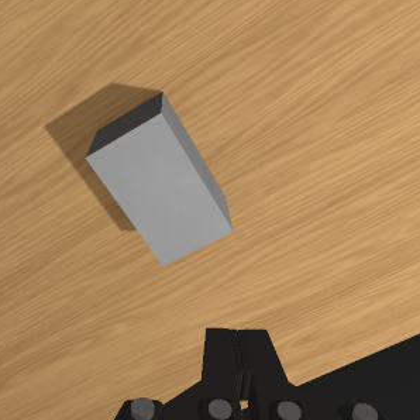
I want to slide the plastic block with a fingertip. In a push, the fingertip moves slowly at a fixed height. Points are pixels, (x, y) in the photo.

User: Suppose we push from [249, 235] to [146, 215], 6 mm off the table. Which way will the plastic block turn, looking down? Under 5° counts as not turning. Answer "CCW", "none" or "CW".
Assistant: CW
